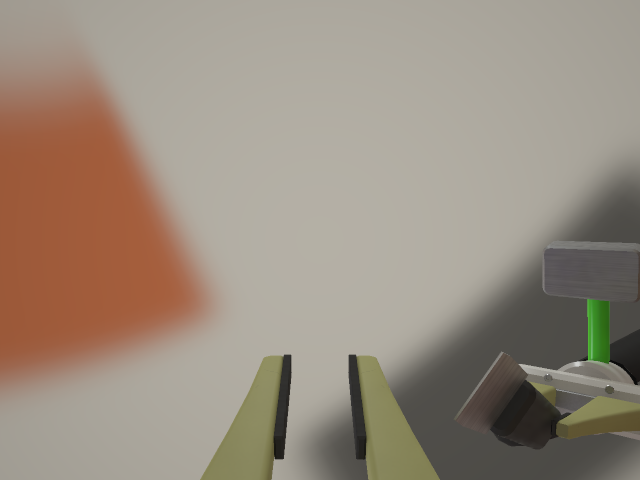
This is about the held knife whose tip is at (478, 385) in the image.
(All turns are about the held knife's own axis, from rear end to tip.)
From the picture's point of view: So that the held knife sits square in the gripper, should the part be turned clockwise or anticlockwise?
anticlockwise
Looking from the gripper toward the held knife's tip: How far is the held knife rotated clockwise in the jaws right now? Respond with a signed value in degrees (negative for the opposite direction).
-24.8
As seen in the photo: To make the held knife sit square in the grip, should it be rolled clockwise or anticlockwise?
anticlockwise
